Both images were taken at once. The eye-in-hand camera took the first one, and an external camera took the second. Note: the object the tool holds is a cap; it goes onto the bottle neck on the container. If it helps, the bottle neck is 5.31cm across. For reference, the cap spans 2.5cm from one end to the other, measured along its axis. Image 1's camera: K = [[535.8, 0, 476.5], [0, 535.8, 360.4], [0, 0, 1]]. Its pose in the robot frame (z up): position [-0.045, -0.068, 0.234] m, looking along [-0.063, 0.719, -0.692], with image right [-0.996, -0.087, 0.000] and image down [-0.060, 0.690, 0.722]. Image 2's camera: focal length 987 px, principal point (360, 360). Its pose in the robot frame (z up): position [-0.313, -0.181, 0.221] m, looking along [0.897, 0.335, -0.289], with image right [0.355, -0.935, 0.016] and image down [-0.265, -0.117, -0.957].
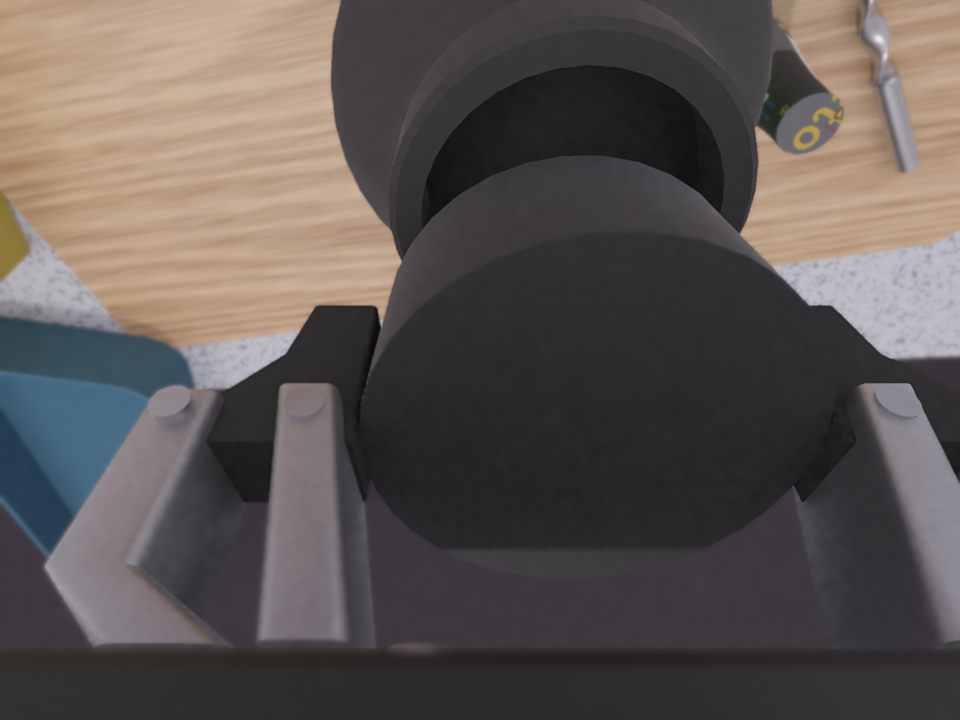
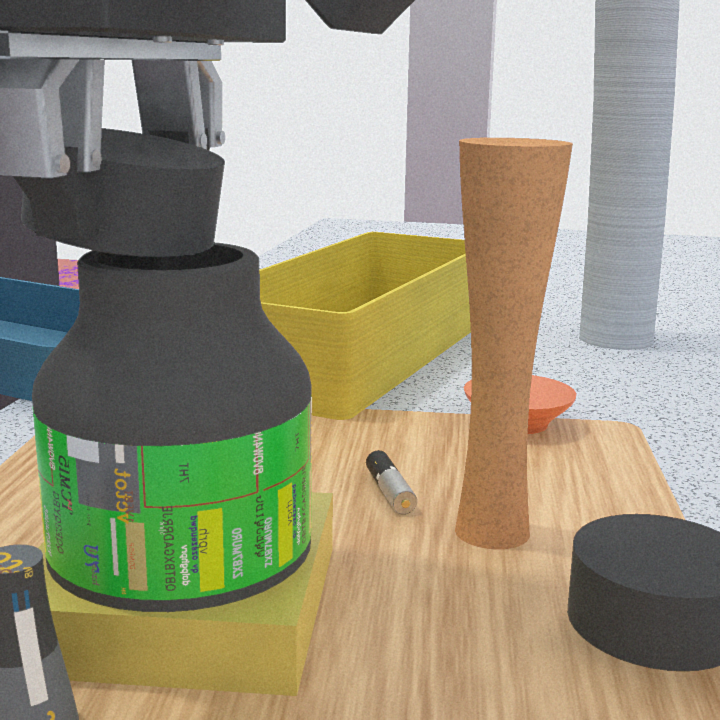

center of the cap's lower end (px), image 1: (563, 335)
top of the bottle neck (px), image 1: (568, 226)
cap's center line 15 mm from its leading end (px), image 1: (577, 396)
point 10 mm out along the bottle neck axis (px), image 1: (577, 266)
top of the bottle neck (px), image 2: (169, 255)
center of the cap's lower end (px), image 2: (120, 229)
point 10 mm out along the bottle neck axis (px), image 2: (168, 221)
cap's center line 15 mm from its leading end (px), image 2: (125, 179)
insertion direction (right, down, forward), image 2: [-0.02, 0.96, 0.29]
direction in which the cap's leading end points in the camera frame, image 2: [-0.18, 0.93, 0.33]
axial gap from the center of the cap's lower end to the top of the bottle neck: 6.8 mm
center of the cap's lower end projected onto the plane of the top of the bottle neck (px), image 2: (121, 252)
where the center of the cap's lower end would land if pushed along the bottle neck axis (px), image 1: (558, 307)

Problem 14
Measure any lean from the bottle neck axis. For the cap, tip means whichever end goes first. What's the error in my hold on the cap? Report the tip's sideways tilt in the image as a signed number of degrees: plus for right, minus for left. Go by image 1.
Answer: -3°

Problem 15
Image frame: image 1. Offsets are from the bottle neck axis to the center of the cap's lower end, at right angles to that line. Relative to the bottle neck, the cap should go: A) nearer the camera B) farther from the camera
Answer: A

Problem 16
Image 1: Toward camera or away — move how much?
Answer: 15.3 mm toward the camera.

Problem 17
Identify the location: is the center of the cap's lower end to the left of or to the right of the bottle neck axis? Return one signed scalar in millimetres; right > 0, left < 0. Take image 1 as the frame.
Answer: -3.8

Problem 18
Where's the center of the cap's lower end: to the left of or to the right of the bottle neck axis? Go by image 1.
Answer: left

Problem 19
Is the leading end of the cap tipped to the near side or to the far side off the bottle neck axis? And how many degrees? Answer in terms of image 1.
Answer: 10 deg to the far side

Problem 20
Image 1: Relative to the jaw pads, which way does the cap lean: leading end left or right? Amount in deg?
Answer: 0 deg

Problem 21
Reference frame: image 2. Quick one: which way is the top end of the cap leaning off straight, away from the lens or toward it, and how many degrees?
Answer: Toward the lens, 5°

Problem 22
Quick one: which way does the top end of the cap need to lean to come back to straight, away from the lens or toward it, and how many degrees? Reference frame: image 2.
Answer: Away from the lens, 5°
